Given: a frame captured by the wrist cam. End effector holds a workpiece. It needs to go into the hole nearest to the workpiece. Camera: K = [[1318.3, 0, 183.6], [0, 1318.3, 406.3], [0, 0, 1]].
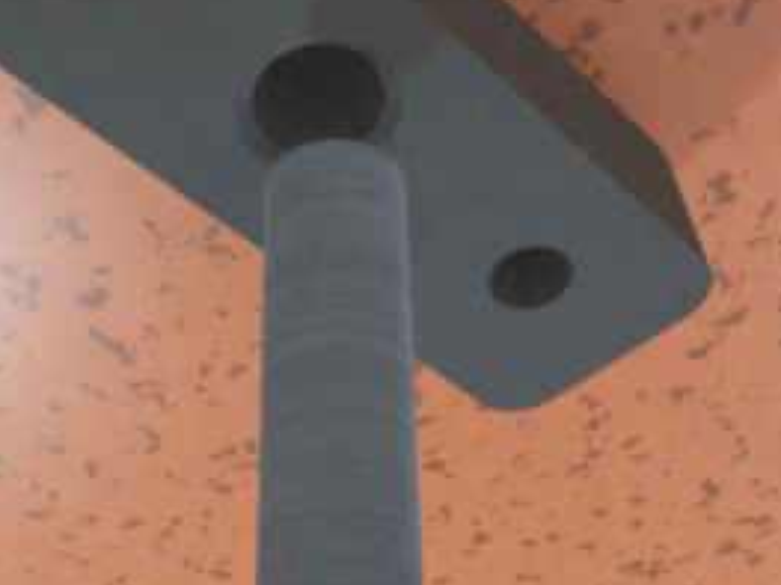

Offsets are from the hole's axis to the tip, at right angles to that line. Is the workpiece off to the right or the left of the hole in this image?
The right
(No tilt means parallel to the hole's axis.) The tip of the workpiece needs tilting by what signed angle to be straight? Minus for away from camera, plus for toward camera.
-11°
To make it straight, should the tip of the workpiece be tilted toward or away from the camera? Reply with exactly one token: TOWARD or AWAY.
AWAY
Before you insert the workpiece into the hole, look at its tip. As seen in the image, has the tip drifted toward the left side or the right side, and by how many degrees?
The right side, 4 degrees
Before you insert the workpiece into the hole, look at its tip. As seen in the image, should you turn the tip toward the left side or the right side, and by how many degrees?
The left side, 4 degrees
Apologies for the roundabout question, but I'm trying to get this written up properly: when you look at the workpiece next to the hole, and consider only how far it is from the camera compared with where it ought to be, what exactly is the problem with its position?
It's too far from the camera
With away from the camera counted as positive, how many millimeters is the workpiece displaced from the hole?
0.9 mm
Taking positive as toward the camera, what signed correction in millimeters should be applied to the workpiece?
+0.9 mm
